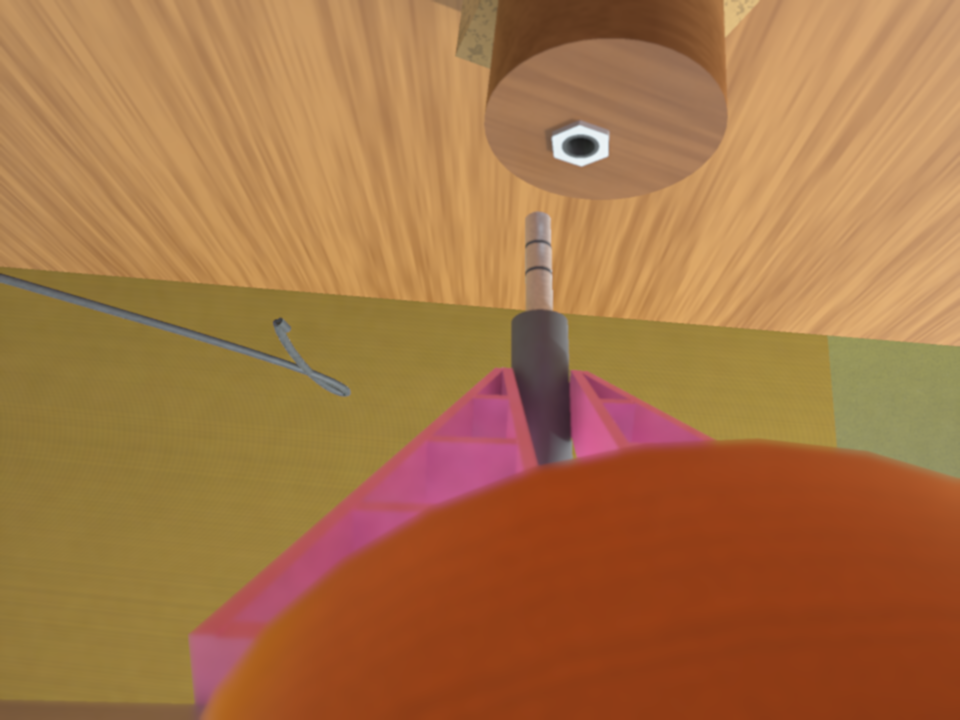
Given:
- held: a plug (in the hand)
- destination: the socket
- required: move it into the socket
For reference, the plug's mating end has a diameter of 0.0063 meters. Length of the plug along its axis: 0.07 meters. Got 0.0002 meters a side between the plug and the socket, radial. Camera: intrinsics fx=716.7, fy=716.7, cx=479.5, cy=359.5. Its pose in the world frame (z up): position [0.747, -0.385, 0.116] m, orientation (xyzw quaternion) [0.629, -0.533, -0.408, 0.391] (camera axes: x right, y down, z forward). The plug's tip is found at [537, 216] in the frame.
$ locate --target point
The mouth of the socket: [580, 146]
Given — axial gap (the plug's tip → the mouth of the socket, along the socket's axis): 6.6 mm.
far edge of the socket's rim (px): [579, 156]
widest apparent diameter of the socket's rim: 30 px
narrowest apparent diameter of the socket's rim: 19 px
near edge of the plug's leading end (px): [537, 211]
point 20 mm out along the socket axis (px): [576, 222]
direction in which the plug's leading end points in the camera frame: [0.02, -0.90, 0.43]
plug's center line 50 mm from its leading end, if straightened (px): [522, 408]
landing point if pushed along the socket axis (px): [539, 194]
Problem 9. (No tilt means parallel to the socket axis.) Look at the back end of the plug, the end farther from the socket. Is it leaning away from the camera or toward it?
Toward it
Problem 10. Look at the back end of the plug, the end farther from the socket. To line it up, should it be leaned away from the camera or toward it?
Away
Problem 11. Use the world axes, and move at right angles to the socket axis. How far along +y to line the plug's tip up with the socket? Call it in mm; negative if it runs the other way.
-6
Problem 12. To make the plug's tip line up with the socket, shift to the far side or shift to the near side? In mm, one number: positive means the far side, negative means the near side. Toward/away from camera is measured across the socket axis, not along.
-19
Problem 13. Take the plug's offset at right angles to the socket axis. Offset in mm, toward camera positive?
-19 mm
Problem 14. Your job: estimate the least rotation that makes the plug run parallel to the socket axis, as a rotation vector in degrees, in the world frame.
[-4, -4, 0]
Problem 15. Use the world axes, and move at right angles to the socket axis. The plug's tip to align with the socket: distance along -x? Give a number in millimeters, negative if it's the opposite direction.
-20
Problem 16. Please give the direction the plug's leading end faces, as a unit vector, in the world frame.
[-0.08, 0.07, -0.99]
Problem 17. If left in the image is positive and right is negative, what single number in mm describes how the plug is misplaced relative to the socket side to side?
+9 mm
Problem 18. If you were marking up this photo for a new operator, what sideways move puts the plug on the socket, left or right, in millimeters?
Right, 9 mm
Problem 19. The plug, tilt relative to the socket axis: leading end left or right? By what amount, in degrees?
left, 5°
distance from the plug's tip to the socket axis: 21 mm
